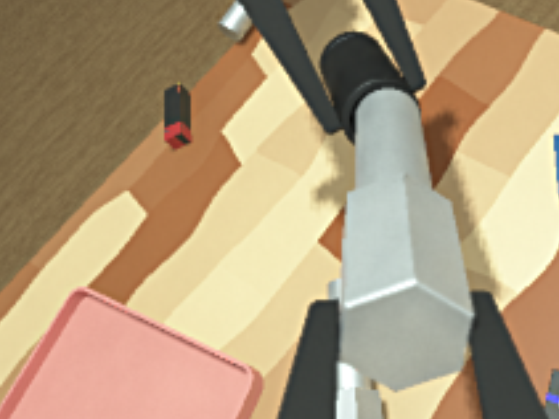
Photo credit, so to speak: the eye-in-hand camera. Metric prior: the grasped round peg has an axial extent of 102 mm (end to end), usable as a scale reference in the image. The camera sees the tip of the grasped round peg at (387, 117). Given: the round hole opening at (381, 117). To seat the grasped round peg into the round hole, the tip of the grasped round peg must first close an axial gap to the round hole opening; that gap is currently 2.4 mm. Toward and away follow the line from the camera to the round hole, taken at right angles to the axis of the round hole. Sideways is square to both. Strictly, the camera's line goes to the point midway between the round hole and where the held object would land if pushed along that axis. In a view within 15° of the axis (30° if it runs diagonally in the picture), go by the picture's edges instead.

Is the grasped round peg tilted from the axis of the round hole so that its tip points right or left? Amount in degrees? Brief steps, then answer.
Tip at (387, 117)
50 mm back along its center line: (394, 201)
If it were straight, that would be at (426, 187)
The difference has a component of 35.0 px left
At about 3.49 px/mm, that's 35.0 / 3.49 = 10.0 mm
Its tail end leans asin(10.0 / 50) = 12° that way, so its tip points right
Final answer: Right, 12 degrees

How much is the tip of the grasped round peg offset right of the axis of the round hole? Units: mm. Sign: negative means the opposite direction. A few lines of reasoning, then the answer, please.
Tip at (387, 117), round hole at (381, 117)
Gap along the axis ≈ 2.4 mm
Pushed straight in, it lands at (386, 115)
Its miss has a component of 5.1 px right
Scale that way ≈ 2.82 px/mm
Offset = 5.1 / 2.82 = 1.8 mm
Final answer: 1.8
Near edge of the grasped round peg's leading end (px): (373, 91)
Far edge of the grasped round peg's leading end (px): (401, 142)
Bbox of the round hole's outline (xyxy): [350, 87, 413, 146]
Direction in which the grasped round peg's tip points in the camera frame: [0.00, -0.39, 0.92]
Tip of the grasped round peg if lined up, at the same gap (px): (383, 120)
